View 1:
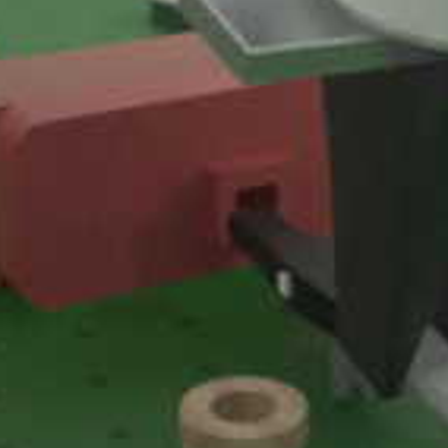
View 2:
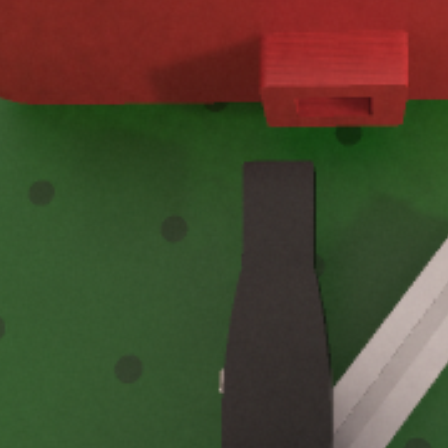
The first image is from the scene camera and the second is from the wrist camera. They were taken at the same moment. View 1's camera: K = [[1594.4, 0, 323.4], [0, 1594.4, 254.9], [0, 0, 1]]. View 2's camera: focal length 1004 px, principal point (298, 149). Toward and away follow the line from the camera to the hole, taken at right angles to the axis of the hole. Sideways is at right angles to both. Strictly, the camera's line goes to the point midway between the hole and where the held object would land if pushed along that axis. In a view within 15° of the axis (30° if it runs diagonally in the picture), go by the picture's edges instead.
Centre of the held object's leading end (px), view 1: (245, 221)
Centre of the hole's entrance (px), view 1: (256, 202)
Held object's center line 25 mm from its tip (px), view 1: (305, 268)
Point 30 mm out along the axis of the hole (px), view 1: (328, 248)
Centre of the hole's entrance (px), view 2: (334, 107)
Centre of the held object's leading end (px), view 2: (280, 165)
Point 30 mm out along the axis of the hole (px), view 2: (336, 327)
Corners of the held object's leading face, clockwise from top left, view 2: (245, 161), (311, 160), (314, 170), (250, 171)
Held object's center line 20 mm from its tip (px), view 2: (279, 315)
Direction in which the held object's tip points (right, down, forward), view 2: [0.00, -0.97, 0.24]
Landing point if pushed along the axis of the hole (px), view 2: (280, 108)
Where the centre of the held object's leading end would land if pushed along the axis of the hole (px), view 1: (227, 209)
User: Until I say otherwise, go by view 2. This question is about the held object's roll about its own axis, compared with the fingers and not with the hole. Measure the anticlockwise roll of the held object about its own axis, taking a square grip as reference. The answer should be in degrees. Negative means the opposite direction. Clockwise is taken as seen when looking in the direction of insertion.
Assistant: 4
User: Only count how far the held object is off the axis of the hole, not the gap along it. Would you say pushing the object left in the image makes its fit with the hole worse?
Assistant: Yes
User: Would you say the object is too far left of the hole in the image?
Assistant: Yes
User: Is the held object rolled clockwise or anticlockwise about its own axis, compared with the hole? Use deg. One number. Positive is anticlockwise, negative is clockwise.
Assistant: 2
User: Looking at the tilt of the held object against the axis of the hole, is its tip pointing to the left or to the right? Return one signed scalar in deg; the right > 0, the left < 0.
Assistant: 0
